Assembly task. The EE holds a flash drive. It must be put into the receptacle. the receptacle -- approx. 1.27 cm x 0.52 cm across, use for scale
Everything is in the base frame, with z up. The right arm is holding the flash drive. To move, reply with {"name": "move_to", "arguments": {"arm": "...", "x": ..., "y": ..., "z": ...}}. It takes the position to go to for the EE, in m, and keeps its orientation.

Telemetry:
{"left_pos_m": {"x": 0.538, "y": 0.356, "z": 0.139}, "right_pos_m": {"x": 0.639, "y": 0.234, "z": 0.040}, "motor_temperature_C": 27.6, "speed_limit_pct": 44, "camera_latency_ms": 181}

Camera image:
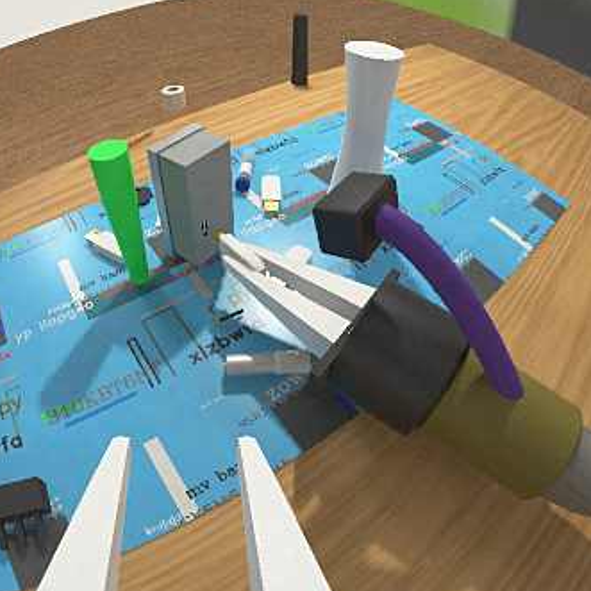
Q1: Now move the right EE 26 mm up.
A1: {"name": "move_to", "arguments": {"arm": "right", "x": 0.639, "y": 0.234, "z": 0.066}}
